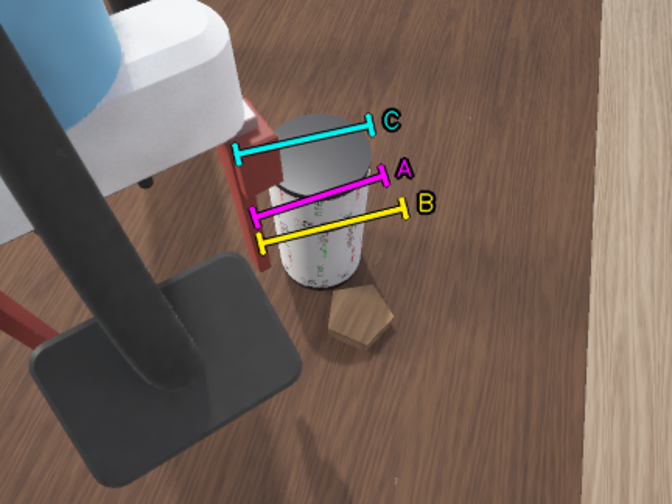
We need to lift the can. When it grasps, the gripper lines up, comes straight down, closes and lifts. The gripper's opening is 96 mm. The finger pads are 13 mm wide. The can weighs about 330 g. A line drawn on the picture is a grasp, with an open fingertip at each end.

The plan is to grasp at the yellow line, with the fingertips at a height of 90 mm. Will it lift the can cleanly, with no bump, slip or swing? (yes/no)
no
